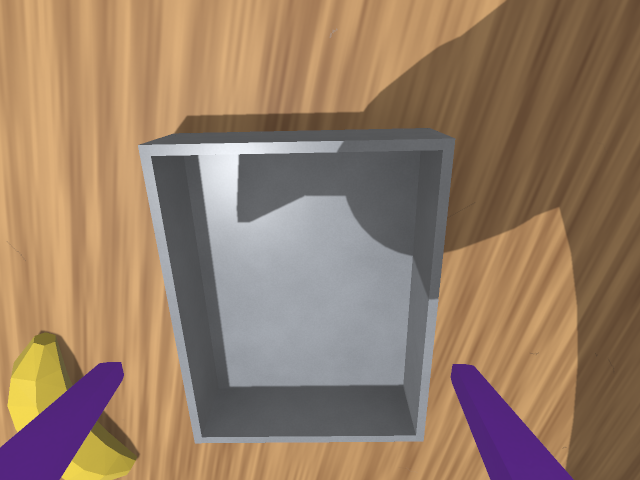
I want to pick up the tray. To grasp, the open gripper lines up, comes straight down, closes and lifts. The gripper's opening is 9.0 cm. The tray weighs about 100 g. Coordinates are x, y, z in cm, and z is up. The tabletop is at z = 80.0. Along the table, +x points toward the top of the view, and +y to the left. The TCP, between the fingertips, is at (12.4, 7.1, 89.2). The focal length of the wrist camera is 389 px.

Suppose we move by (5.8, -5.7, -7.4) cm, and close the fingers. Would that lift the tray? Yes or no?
No

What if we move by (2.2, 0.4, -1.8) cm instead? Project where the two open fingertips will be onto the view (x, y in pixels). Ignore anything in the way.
(124, 266) and (428, 267)

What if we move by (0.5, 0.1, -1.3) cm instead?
(138, 324) and (437, 326)

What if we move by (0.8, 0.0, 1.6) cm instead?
(83, 387) and (476, 390)

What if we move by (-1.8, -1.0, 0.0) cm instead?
(168, 417) and (479, 419)

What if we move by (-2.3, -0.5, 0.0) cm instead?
(154, 430) and (459, 433)

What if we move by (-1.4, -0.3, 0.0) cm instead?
(144, 409) and (457, 411)

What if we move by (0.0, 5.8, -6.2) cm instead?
(56, 268) and (268, 268)
